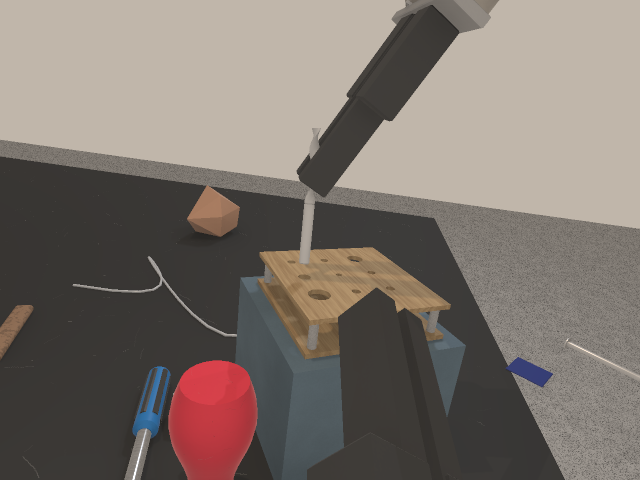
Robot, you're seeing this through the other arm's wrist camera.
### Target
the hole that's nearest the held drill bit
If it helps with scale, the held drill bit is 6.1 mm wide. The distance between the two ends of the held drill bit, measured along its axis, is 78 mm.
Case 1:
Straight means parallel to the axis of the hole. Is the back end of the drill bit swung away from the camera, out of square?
Yes

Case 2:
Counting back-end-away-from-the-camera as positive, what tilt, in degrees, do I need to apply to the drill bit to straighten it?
-15 degrees

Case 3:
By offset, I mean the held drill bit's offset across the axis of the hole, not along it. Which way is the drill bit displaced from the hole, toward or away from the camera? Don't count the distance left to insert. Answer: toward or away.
toward

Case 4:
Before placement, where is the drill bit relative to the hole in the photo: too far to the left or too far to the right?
It's too far to the left.

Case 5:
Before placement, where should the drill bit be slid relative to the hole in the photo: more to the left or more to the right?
It should be slid more to the right.

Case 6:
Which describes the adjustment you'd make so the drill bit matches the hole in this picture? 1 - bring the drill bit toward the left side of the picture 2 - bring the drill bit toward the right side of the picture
2
